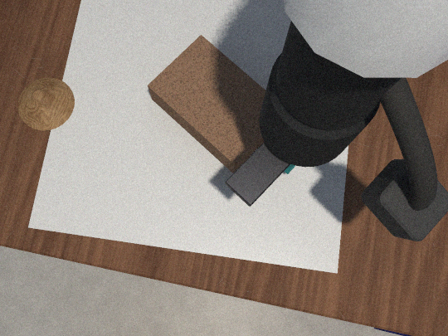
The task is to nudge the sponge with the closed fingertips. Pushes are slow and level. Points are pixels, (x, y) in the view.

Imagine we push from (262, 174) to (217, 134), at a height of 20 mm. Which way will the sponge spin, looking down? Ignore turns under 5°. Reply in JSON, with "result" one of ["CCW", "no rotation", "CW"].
{"result": "CW"}
